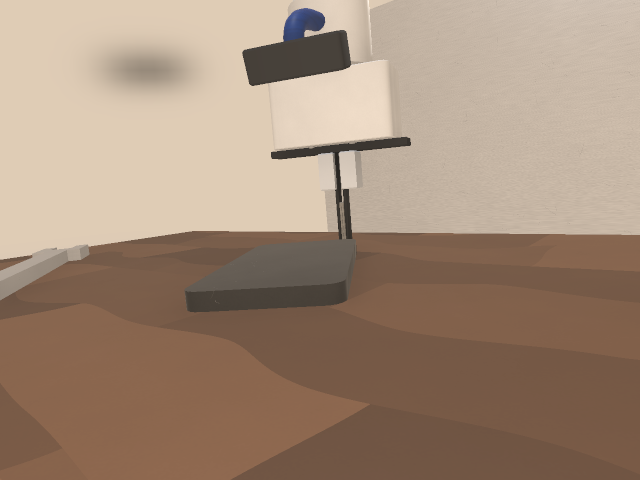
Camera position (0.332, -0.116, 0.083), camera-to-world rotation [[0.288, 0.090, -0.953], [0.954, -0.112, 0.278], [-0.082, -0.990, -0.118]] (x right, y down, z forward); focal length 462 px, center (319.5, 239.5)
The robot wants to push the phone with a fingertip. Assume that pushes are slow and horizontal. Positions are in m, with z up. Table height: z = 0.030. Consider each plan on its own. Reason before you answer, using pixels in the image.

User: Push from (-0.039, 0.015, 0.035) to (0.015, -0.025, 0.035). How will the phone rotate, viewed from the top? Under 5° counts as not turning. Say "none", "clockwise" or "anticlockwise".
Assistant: Center of mass: (290, 266)
Path: (345, 239) to (319, 252)
Looking along the push, its line passes 0.001 m left of the center of mass.
That leaves almost no lever to turn it.
Answer: none

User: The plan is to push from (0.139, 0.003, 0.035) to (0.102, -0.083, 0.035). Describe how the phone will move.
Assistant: Center of mass: (290, 266)
Path: (449, 275) to (259, 286)
Looking along the push, its line passes 0.054 m left of the center of mass.
Pushing on the left turns it clockwise.
Answer: It slides, and turns clockwise by about 25° (seen from above).

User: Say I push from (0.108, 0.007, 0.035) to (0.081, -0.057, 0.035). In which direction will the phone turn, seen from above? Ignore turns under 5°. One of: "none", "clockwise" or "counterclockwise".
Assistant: Center of mass: (290, 266)
Path: (423, 265) to (299, 272)
Looking along the push, its line passes 0.024 m left of the center of mass.
Pushing on the left turns it clockwise.
Answer: clockwise

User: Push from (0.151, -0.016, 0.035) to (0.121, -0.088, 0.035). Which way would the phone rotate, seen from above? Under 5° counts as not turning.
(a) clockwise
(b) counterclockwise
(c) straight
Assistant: Center of mass: (290, 266)
Path: (426, 284) to (256, 293)
Looking along the push, its line passes 0.073 m left of the center of mass.
Pushing on the left turns it clockwise.
Answer: a

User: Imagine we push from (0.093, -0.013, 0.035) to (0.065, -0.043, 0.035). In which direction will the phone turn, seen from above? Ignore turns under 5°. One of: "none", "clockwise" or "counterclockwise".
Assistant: Center of mass: (290, 266)
Path: (379, 266) to (315, 266)
Looking along the push, its line passes 0.002 m right of the center of mass.
That leaves almost no lever to turn it.
Answer: none
